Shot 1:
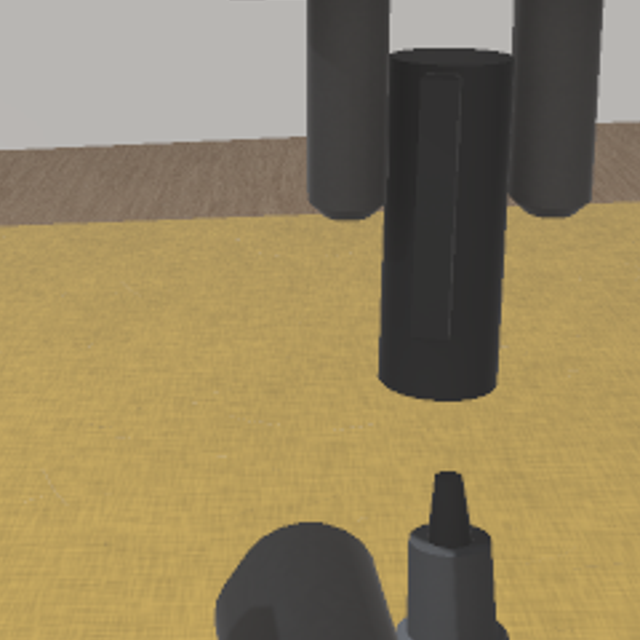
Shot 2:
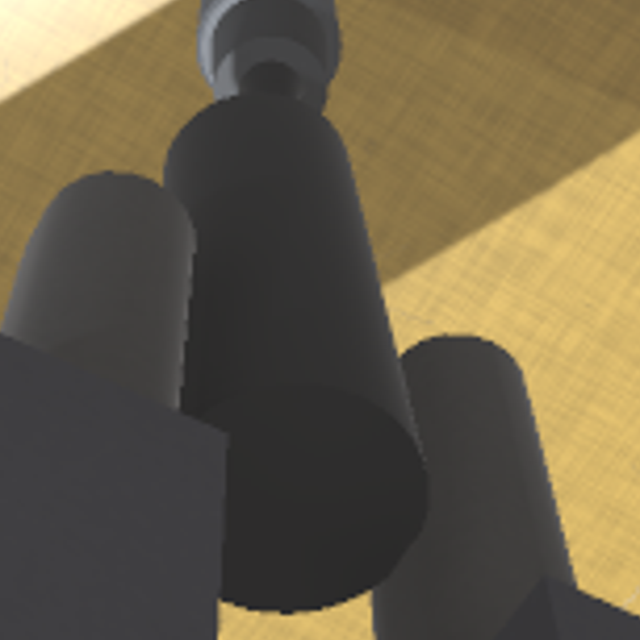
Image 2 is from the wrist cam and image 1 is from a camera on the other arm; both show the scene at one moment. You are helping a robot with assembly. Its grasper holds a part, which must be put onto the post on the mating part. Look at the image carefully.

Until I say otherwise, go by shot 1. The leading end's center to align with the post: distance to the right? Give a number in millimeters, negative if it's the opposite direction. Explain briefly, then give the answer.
Leading end at (436, 381), post at (448, 476)
Gap along the axis ≈ 14.5 mm
Pushed straight on, it lands at (438, 477)
Its miss has a component of 9.7 px to the left
Scale that way ≈ 7.2 px/mm
Offset = 9.7 / 7.2 = 1.3 mm
So: 1.3
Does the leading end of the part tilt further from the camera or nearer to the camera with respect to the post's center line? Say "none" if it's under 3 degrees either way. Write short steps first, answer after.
If it were straight, the part would be seen about 71° from end-on
It's seen about 70° from end-on
Its back end leans 71 - 70 = 1° nearer to the camera, so its leading end points further from the camera
So: none
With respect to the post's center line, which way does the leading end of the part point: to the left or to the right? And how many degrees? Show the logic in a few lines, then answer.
Leading end at (436, 381)
30 mm back along its center line: (446, 171)
If it were straight, that would be at (432, 170)
The difference has a component of 13.9 px to the right
At about 7.56 px/mm, that's 13.9 / 7.56 = 1.8 mm
Its back end leans asin(1.8 / 30) = 3° that way, so its leading end points to the left
So: Left, 3 degrees
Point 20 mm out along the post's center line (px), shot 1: (446, 341)
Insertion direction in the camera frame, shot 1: [0.07, 0.97, 0.21]
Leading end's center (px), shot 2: (257, 178)
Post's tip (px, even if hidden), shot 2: (272, 123)
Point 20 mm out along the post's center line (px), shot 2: (275, 205)
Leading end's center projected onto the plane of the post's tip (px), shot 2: (256, 121)
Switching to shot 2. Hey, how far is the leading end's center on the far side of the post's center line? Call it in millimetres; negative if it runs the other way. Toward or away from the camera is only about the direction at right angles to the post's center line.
-0.2
